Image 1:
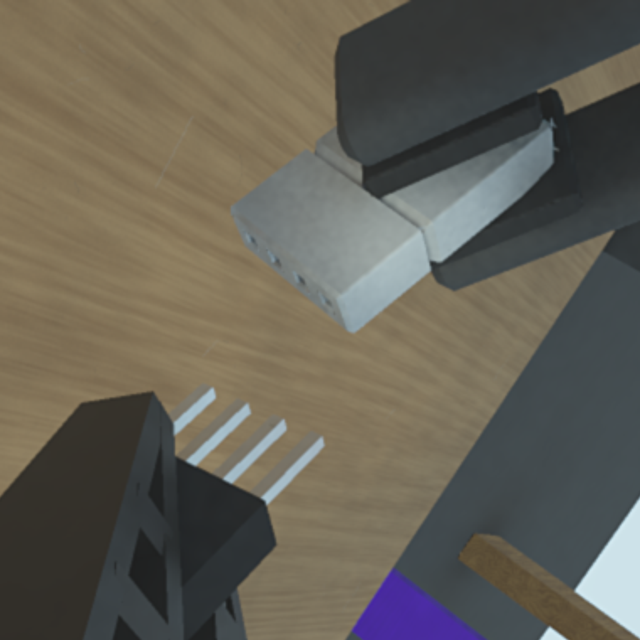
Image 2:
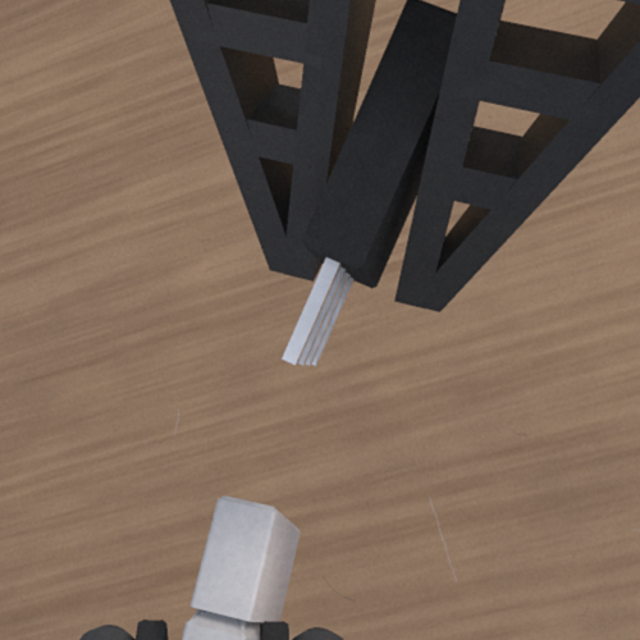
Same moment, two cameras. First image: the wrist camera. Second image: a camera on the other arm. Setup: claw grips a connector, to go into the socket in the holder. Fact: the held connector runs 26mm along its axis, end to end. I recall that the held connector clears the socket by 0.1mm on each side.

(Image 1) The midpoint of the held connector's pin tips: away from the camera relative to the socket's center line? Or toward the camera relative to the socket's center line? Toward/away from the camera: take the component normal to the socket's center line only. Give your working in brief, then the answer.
Image 1: tip at [261, 413], socket at [287, 271]
Image 2: tip at [300, 362], socket at [263, 512]
Let g be the gap along the axis, d the offset away from image 1's camera, and s the offset downward in image 1
s ≈ 7.3 mm
In image 1 it looks 7.9 mm out along the axis: 0.97 g + 0.26 d - 0.01 s = 7.9
In image 2 it looks 0.1 mm across the axis (right is positive): -0.62 d - 0.78 s = 0.1
Solving: g = 10.7 mm, d = -9.3 mm
So: Toward
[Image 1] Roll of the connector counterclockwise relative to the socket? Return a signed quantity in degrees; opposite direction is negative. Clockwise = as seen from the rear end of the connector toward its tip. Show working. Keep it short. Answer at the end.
Across its tip, its midline runs from [204, 387] to [323, 440]
Matched to the socket, that would run from [203, 384] to [323, 444]
So it's rolled about 4° counterclockwise
So: +4
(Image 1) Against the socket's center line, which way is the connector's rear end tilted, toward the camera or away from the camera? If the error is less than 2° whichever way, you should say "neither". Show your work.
If it were straight, the connector would be seen about 81° from end-on
It's seen about 61° from end-on
Its rear end leans 81 - 61 = 20° toward the camera, so its tip points away from the camera
So: Toward
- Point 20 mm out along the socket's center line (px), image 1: [97, 422]
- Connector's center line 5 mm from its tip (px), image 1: [217, 455]
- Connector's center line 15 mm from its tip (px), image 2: [380, 181]
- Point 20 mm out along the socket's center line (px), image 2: [315, 299]
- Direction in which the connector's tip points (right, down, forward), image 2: [-0.40, 0.91, 0.05]
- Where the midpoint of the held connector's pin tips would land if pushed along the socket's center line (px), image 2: [267, 499]
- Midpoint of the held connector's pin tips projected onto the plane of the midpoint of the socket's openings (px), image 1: [369, 325]
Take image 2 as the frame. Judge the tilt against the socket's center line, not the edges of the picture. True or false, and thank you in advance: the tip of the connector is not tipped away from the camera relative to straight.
False
